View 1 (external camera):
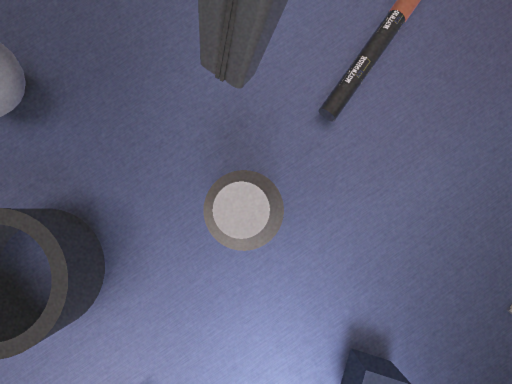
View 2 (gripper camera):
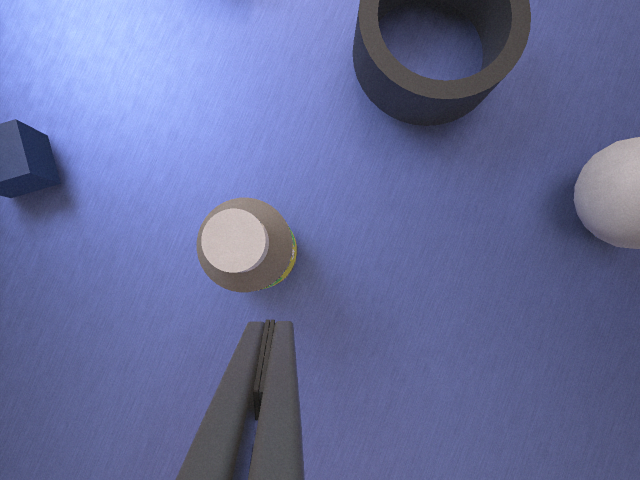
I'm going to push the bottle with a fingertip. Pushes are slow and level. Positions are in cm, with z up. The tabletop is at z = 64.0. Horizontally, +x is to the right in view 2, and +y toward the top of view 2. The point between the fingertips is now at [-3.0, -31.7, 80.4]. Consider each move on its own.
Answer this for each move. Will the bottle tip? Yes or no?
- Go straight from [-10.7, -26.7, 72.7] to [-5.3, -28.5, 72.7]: Yes
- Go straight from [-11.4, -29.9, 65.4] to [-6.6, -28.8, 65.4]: No
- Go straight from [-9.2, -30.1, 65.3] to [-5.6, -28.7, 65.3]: No
